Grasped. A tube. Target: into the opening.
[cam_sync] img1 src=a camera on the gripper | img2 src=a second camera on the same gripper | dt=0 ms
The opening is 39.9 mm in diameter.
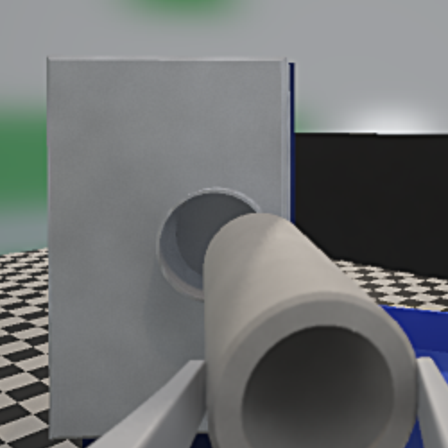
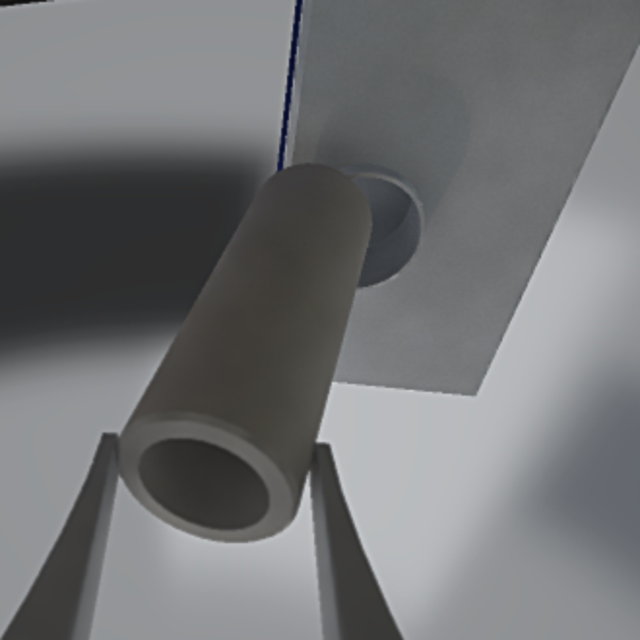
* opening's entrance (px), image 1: (214, 246)
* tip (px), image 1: (258, 265)
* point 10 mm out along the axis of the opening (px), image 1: (209, 252)
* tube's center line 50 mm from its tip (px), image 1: (275, 304)
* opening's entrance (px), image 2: (358, 236)
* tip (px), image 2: (309, 224)
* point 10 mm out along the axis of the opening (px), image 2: (359, 252)
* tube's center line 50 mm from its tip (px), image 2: (273, 313)
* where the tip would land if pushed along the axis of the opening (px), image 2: (309, 214)
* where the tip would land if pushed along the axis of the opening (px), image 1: (259, 261)
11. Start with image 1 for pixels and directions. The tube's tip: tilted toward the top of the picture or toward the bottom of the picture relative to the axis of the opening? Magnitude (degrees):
down, 0.8°
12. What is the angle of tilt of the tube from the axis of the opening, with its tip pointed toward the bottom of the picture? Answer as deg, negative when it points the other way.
0.8
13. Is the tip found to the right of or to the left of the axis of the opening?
right
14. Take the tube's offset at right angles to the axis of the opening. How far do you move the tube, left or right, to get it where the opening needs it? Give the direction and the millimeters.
16.8 mm left
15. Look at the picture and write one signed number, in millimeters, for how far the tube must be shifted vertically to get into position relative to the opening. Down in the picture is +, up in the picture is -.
-6.1 mm
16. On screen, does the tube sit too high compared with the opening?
No
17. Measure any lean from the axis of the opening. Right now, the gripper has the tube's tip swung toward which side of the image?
Left
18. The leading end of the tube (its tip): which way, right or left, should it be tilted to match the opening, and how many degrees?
Right, 10.8°
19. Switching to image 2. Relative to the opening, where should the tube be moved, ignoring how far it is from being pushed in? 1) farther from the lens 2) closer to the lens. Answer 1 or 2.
1
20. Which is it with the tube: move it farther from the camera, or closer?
Move it farther from the camera, 9.6 mm.
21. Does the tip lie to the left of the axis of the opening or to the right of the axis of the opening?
left
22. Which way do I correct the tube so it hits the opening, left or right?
right
